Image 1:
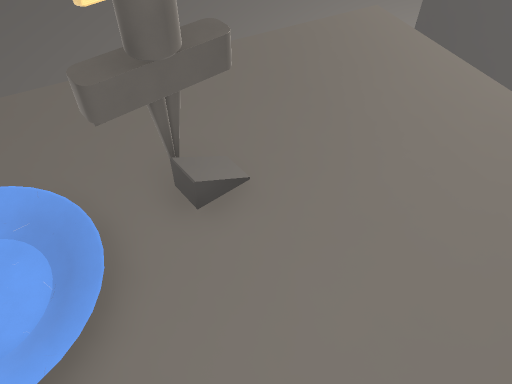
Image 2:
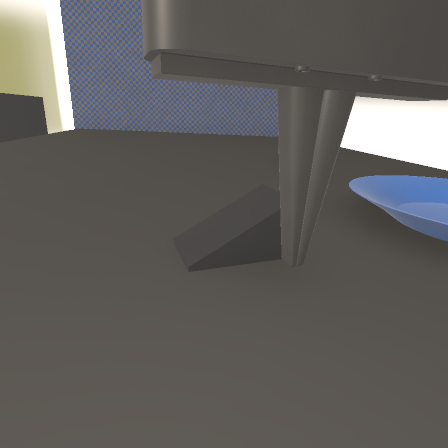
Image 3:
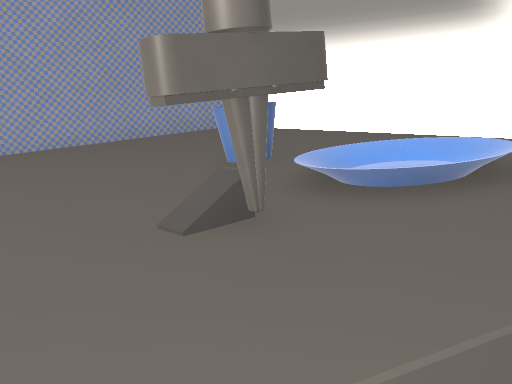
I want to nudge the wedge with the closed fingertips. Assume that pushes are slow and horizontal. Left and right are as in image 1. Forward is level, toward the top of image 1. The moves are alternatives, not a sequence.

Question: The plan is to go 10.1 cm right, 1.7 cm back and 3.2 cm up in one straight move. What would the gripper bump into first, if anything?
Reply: The wedge

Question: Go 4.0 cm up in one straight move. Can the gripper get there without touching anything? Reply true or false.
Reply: true

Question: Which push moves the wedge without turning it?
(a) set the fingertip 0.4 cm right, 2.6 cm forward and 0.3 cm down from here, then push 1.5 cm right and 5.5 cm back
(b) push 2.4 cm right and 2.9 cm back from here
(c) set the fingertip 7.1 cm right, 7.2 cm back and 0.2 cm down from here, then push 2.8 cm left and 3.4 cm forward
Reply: (c)
